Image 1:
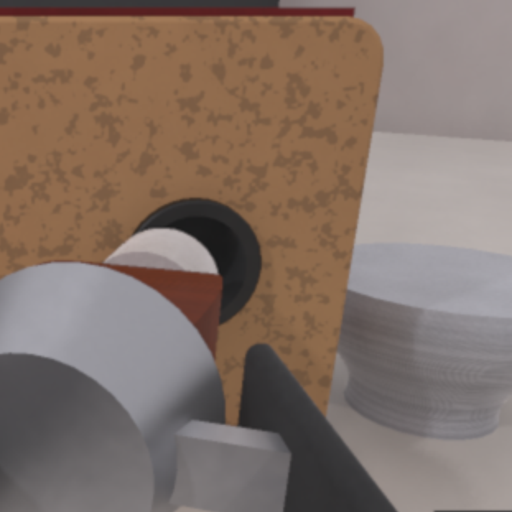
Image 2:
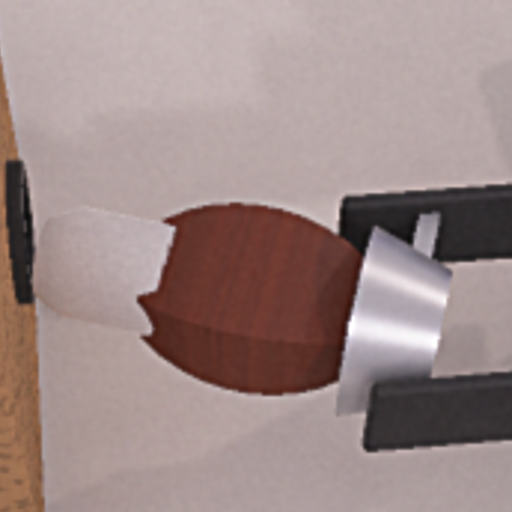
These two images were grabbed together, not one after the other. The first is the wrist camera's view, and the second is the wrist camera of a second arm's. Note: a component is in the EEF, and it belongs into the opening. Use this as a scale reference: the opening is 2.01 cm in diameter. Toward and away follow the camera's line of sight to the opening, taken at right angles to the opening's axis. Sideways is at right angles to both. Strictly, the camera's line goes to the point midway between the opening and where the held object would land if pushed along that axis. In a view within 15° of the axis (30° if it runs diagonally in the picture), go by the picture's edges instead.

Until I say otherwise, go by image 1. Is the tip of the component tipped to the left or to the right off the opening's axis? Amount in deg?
16° right
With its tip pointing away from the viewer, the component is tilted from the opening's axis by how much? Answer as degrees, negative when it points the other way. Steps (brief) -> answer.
Tip at (167,275)
50 mm back along its center line: (90,385)
If it were straight, that would be at (233,398)
The difference has a component of 72.0 px toward the viewer
At about 7.62 px/mm, that's 72.0 / 7.62 = 9.4 mm
Its tail end leans asin(9.4 / 50) = 11° that way, so its tip points away from the viewer
Answer: 11
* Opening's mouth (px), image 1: (193,269)
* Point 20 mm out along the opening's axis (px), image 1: (216,304)
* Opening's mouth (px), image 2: (29,231)
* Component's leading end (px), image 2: (45,256)
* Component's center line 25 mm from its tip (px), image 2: (183,285)
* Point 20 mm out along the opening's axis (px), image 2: (143,223)
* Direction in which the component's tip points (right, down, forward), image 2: [-0.97, -0.21, 0.11]
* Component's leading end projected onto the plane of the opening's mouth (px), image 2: (30,257)
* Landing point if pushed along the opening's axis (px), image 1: (165,272)
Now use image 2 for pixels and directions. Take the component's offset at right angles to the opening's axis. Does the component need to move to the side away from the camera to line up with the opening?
Yes
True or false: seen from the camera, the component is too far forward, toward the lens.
True
